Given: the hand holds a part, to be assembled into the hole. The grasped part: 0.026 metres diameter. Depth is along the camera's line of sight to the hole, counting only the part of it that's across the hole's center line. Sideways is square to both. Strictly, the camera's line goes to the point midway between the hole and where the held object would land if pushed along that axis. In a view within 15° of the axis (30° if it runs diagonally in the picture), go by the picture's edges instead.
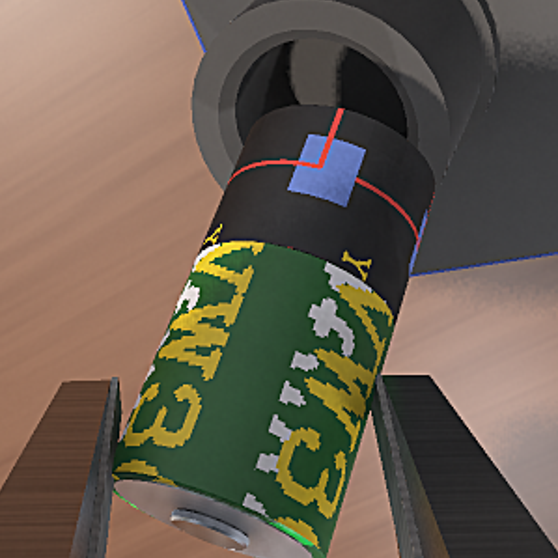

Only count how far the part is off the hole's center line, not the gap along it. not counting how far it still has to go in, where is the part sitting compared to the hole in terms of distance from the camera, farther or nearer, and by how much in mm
nearer, 4.2 mm
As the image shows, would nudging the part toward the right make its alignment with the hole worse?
Yes
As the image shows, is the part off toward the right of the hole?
Yes
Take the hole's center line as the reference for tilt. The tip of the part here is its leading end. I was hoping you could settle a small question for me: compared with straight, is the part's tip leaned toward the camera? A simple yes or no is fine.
Yes
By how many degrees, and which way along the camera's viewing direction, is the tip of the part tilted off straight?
24° toward the camera
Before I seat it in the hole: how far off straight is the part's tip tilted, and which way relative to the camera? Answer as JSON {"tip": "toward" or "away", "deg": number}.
{"tip": "toward", "deg": 24}
